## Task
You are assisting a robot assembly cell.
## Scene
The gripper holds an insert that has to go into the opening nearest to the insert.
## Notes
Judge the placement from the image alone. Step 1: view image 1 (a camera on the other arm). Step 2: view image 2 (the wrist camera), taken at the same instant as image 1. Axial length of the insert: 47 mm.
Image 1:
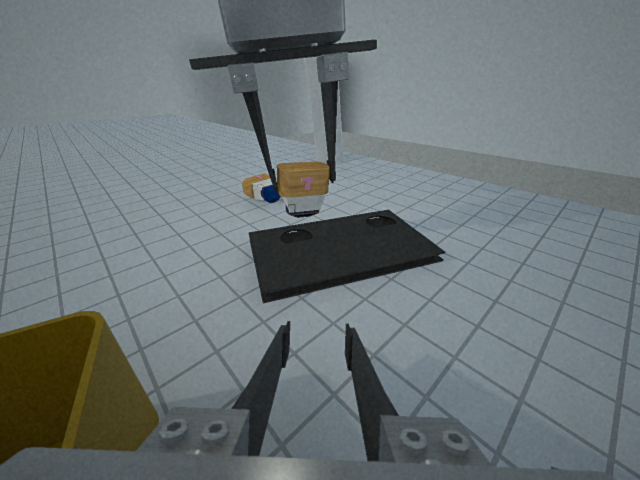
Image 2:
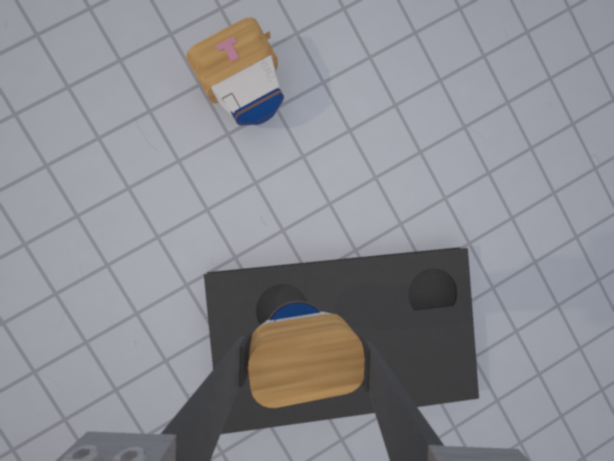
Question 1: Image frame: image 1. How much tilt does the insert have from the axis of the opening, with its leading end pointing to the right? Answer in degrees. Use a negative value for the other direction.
-4
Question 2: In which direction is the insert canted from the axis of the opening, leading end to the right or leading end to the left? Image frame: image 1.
Left
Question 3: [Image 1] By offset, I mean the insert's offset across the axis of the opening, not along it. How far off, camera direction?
2 mm too close to the camera.
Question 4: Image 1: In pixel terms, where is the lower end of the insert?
(302, 215)
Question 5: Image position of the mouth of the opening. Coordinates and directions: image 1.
(296, 236)
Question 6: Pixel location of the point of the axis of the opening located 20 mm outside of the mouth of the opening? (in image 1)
(295, 219)
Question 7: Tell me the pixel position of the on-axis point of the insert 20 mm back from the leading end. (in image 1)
(302, 195)
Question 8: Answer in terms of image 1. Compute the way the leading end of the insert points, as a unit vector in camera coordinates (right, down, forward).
[-0.05, 0.87, 0.49]
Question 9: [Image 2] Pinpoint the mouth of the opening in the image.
(282, 310)
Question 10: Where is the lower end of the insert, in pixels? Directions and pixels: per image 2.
(295, 327)
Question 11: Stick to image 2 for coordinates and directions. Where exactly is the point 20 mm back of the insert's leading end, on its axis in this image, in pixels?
(299, 342)
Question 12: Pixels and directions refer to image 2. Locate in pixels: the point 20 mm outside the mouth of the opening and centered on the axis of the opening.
(282, 320)
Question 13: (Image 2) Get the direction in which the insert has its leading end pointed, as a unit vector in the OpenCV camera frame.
[-0.14, -0.03, 0.99]
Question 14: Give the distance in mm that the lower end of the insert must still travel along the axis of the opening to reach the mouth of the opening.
24 mm
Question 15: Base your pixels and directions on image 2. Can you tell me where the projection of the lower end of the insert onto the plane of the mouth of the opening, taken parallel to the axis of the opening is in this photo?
(293, 314)
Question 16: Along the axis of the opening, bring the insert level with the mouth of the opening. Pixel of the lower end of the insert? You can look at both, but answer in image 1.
(303, 237)
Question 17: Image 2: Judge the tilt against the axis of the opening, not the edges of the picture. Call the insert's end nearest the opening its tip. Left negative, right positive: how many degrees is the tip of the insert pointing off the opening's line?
-4°
